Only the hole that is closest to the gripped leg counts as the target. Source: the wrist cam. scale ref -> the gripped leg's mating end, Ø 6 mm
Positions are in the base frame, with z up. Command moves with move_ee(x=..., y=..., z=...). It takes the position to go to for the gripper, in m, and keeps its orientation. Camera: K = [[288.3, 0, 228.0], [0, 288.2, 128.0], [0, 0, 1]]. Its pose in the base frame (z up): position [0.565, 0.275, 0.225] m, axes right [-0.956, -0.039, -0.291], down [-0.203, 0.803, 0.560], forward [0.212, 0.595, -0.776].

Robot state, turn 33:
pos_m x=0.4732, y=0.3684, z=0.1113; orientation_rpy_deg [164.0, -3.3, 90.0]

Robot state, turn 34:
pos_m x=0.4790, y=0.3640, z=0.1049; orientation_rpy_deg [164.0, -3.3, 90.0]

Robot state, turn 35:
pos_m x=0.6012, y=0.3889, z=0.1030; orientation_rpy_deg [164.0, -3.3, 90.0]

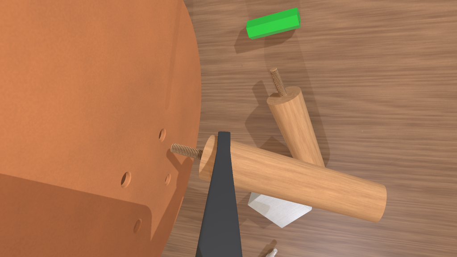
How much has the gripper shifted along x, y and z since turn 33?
x=0.1280, y=0.0205, z=-0.0083
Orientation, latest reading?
[164.0, -3.3, 90.0]
